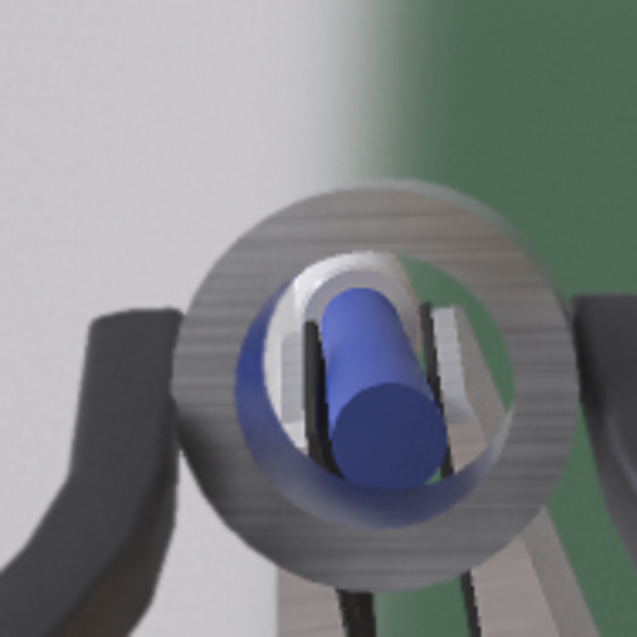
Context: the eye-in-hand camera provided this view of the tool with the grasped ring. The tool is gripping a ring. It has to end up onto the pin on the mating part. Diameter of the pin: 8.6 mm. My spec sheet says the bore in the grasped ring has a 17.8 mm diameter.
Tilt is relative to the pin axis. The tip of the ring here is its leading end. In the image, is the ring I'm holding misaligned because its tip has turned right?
Yes
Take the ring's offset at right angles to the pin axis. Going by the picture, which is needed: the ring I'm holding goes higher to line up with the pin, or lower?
lower
